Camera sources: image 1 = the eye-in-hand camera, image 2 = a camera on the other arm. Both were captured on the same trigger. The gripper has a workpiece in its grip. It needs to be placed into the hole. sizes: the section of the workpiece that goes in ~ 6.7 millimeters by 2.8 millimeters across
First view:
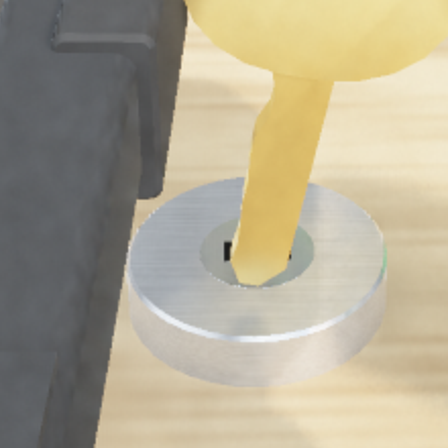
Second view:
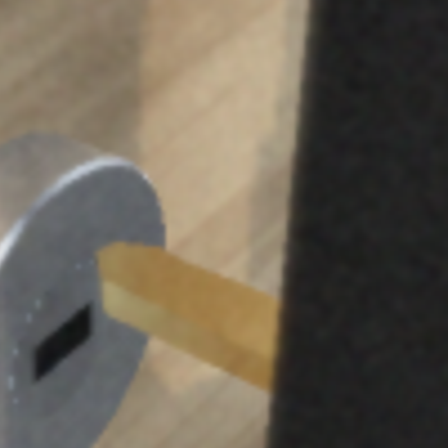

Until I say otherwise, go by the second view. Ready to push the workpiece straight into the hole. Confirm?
No. Swing the workpiece's tail end 13° to the far side, pivoting on its tip. Move the workpiece 6.6 mm toward the bottom of the picture and 5.1 mm to the far side. Then push it straight in.
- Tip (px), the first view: (249, 274)
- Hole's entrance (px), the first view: (257, 251)
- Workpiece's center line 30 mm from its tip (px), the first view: (302, 57)
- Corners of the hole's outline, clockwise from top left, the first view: (224, 241), (290, 240), (291, 260), (223, 261)
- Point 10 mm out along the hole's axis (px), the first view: (256, 177)
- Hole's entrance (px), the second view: (62, 341)
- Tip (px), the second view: (107, 263)
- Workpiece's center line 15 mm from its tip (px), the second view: (261, 335)
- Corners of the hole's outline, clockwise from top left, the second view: (33, 348), (91, 299), (91, 335), (33, 385)
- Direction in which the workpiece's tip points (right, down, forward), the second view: [-0.70, -0.34, 0.62]
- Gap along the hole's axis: 3.5 mm
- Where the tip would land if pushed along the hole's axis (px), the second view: (68, 247)
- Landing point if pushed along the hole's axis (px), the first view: (250, 300)
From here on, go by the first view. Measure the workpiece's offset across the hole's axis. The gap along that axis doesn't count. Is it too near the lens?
Yes
